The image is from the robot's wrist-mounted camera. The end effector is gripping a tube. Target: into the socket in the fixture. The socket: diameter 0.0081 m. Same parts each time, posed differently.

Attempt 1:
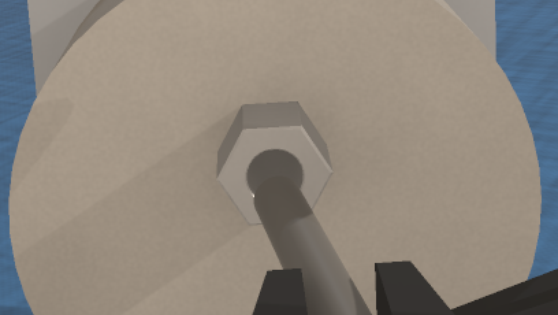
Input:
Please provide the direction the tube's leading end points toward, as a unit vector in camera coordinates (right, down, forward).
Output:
[-0.23, -0.23, 0.95]

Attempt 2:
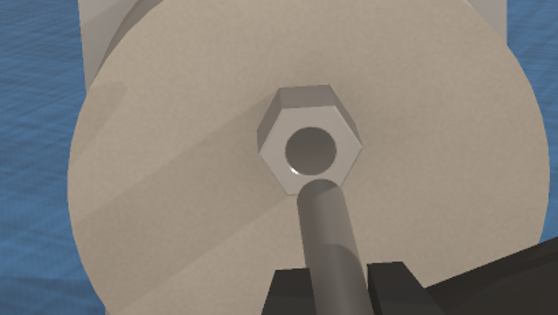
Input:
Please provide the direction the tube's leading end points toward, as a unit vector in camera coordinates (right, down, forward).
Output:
[-0.06, -0.20, 0.98]

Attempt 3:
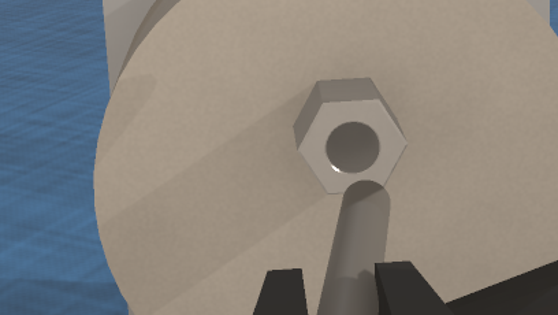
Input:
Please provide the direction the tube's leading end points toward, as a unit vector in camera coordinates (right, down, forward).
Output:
[0.13, -0.20, 0.97]

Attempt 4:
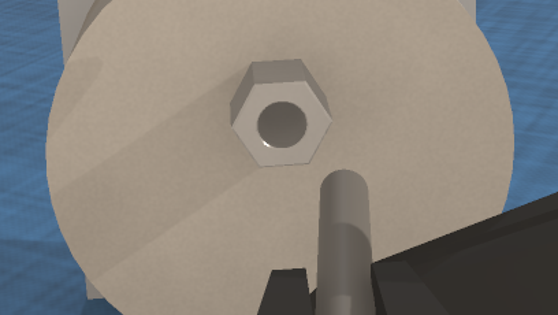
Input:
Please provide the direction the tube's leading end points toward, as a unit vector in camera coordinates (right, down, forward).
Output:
[0.04, -0.25, 0.97]

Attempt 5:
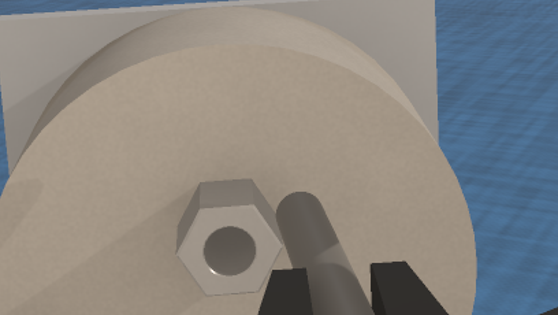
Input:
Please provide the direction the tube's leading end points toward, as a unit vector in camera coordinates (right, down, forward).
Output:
[-0.14, -0.14, 0.98]
